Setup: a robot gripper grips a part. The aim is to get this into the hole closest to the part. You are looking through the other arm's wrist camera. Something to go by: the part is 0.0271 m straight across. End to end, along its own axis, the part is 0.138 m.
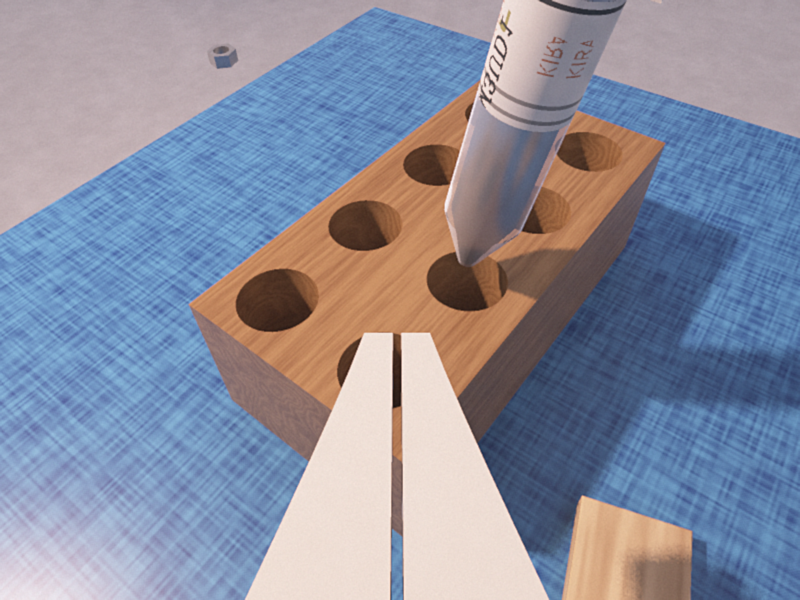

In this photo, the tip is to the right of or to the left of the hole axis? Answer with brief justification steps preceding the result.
Tip at (467, 259), hole at (467, 279)
Gap along the axis ≈ 7.2 mm
Pushed straight in, it lands at (465, 273)
Its miss has a component of 2.0 px to the left
Scale that way ≈ 2.68 px/mm
Offset = 2.0 / 2.68 = 0.7 mm
Answer: left

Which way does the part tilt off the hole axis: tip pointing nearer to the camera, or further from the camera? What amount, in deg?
further, 2°

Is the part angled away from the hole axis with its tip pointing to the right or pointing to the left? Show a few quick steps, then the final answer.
Tip at (467, 259)
50 mm back along its center line: (506, 153)
If it were straight, that would be at (479, 145)
The difference has a component of 27.9 px to the right
At about 3.34 px/mm, that's 27.9 / 3.34 = 8.4 mm
Its back end leans asin(8.4 / 50) = 10° that way, so its tip points to the left
Answer: left

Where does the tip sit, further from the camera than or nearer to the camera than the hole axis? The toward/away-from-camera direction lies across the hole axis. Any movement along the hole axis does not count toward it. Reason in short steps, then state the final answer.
Tip at (467, 259), hole at (467, 279)
Gap along the axis ≈ 7.2 mm
Pushed straight in, it lands at (465, 273)
Its miss has a component of 6.6 px further from the camera
Scale that way ≈ 1.97 px/mm
Offset = 6.6 / 1.97 = 3.4 mm
Answer: further
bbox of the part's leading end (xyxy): [458, 252, 476, 266]
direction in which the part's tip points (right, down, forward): [-0.14, 0.59, 0.79]
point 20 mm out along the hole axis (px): (471, 241)
